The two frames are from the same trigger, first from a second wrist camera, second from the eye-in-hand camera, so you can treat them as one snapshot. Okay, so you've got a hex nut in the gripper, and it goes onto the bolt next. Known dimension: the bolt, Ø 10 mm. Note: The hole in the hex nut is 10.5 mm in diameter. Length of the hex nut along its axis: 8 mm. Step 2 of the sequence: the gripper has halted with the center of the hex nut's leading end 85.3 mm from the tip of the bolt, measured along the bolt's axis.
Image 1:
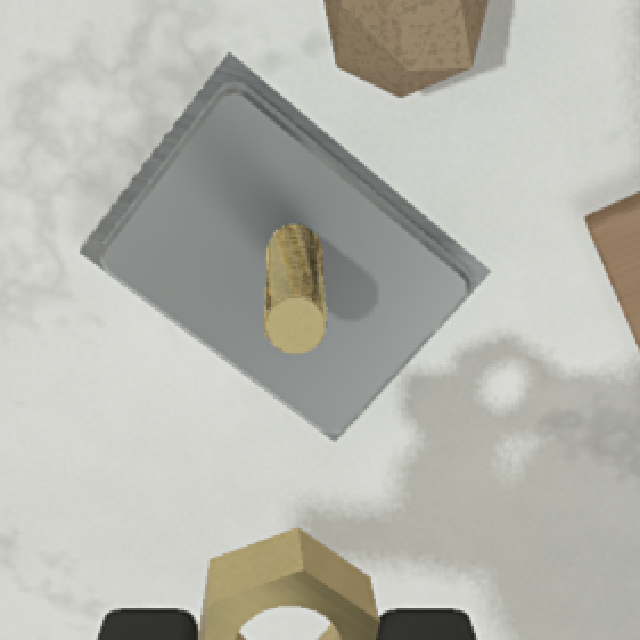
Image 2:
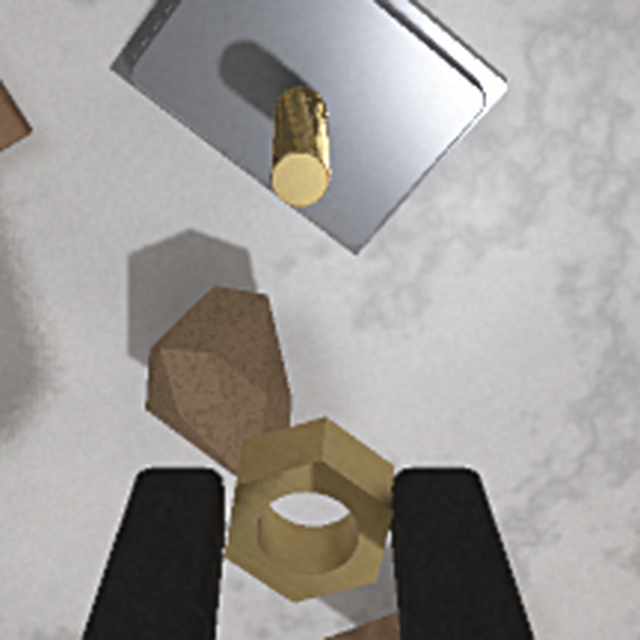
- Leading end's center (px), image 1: [282, 606]
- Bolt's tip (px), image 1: [295, 325]
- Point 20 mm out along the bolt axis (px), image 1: [296, 376]
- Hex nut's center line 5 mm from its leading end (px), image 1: [285, 633]
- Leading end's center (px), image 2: [311, 486]
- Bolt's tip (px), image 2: [299, 180]
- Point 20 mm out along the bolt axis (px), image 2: [299, 226]
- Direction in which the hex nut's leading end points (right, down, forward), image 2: [0.06, -0.53, 0.85]
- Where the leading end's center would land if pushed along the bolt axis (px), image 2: [310, 198]
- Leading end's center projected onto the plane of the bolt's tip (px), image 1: [284, 305]
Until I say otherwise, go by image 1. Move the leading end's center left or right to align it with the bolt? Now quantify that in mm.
Right, 1.7 mm
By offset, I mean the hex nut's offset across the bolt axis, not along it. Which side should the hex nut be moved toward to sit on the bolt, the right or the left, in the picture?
right
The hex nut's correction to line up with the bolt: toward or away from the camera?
Away
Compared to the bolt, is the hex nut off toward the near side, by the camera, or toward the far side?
Toward the near side, 3.3 mm.
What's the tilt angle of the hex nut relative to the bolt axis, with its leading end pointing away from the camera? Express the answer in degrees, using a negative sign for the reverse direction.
+1
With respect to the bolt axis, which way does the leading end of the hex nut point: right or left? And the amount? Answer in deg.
Left, 3°
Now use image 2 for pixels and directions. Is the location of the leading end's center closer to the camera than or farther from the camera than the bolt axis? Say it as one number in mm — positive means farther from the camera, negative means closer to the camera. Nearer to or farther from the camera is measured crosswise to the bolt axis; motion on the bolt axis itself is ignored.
+3.2
